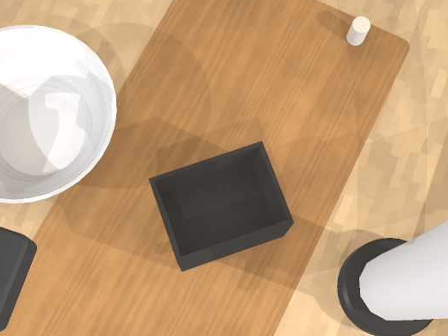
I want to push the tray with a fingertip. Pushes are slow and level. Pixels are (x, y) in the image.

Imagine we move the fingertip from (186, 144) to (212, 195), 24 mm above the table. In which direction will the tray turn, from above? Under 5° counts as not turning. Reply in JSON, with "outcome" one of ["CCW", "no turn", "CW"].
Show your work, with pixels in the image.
In the image, it goes mostly down.
The center of mass is at (220, 210).
The push's line passes through the center of mass.
Pushing down, through the center of mass, slides it with almost no turn.
Answer: {"outcome": "no turn"}
